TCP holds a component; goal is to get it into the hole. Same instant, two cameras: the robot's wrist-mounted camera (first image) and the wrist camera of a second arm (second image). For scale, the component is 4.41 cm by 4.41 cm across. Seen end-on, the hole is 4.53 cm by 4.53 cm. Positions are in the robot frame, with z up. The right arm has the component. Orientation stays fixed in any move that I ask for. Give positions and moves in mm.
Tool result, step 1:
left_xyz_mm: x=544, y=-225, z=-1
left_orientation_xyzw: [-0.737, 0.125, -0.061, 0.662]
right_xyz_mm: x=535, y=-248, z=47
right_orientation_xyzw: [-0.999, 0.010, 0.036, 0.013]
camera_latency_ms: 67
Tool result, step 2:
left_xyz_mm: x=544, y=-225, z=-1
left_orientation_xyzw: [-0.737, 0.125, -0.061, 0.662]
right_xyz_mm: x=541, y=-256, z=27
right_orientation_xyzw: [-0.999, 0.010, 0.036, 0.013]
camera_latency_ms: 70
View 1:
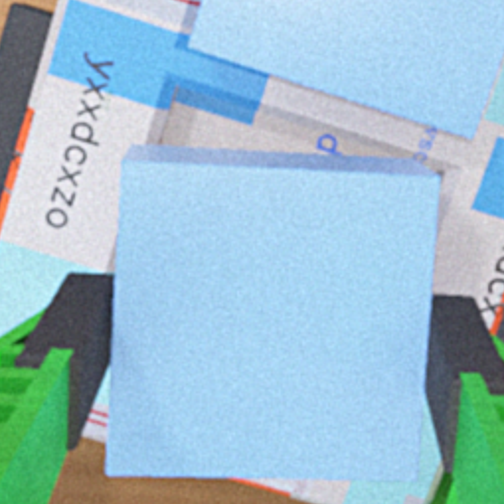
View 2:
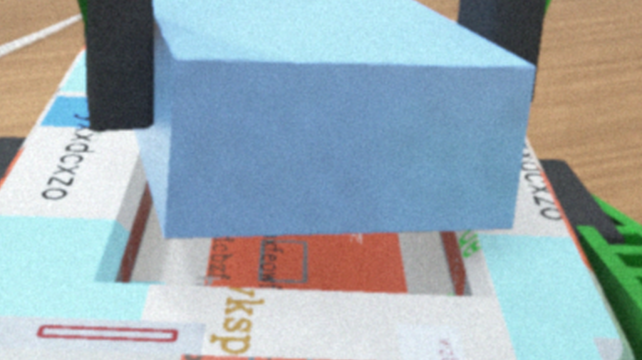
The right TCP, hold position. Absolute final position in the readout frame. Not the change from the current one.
x=541, y=-256, z=27
